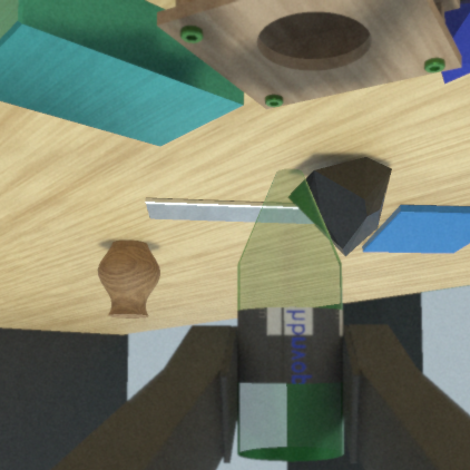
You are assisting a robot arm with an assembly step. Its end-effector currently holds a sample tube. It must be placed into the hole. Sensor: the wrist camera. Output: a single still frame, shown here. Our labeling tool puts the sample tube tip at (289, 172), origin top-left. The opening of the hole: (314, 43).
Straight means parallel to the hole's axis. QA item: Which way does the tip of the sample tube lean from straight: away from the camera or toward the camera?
The tip leans 3° toward the camera.
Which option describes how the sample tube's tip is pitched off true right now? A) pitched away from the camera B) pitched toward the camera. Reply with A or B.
B
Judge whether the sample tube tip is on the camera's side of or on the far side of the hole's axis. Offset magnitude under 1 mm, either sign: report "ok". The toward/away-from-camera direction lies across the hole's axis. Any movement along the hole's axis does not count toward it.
ok
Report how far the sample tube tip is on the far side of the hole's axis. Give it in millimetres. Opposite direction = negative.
0
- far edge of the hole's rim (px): (313, 70)
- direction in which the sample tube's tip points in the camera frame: [0.00, -1.00, 0.06]
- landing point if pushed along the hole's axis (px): (289, 44)
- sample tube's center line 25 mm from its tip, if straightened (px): (289, 279)
